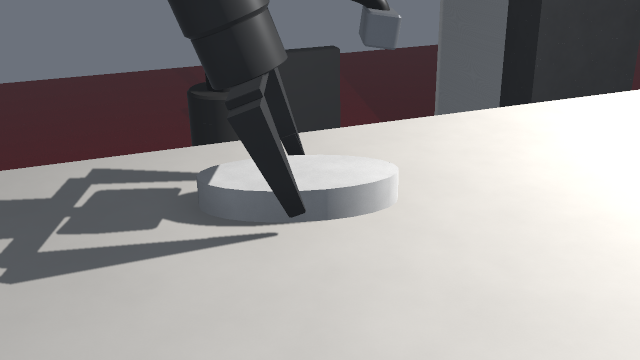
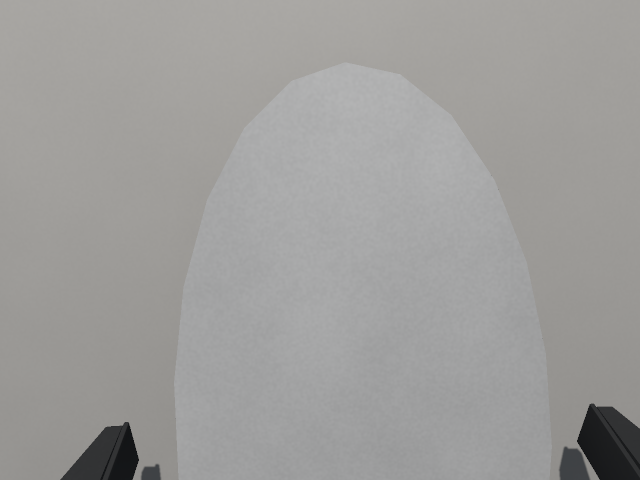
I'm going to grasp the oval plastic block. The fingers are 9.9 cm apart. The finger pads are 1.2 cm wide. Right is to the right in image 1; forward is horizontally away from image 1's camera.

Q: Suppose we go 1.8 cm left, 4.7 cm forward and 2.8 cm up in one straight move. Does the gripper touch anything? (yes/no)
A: yes
